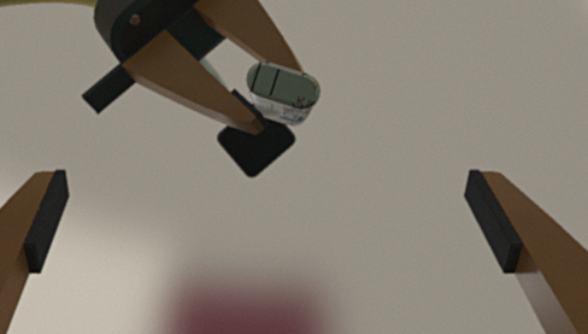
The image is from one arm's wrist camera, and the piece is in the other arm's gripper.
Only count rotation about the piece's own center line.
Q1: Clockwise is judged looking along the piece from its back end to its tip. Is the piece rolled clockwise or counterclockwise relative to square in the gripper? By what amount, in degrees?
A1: clockwise, 32 degrees
